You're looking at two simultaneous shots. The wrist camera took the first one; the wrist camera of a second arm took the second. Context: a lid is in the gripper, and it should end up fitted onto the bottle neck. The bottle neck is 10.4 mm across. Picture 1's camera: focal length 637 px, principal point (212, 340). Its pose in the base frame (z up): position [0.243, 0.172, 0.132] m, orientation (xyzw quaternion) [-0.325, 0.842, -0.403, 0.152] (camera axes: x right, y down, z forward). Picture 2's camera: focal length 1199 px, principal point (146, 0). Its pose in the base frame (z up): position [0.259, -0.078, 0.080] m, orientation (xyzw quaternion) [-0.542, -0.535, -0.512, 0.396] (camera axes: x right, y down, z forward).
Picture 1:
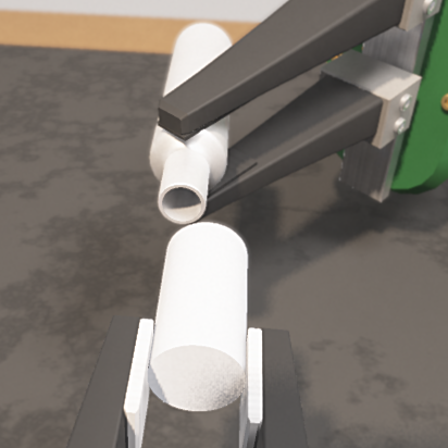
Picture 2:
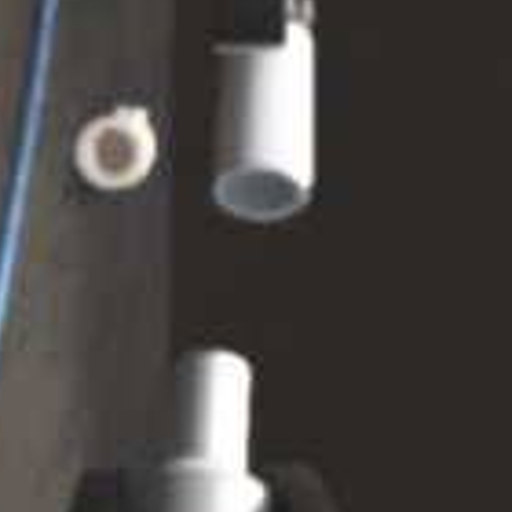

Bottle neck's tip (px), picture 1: (181, 204)
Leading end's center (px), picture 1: (206, 255)
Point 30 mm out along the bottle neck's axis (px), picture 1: (168, 295)
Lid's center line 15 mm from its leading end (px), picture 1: (202, 311)
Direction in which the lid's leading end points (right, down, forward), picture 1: [0.05, -0.70, 0.71]
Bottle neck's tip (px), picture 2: (210, 368)
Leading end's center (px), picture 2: (259, 193)
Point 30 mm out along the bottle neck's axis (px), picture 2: (222, 192)
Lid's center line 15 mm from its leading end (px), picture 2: (263, 115)
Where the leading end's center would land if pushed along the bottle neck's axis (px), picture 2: (253, 349)
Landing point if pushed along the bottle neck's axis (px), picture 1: (213, 181)
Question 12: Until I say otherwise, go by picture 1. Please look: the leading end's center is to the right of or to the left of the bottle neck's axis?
Right
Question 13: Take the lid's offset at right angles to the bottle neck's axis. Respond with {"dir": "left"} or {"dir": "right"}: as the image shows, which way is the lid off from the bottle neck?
{"dir": "right"}
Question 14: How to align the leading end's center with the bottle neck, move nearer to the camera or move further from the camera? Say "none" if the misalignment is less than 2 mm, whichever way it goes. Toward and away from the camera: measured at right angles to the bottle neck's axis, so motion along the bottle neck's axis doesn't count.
Further
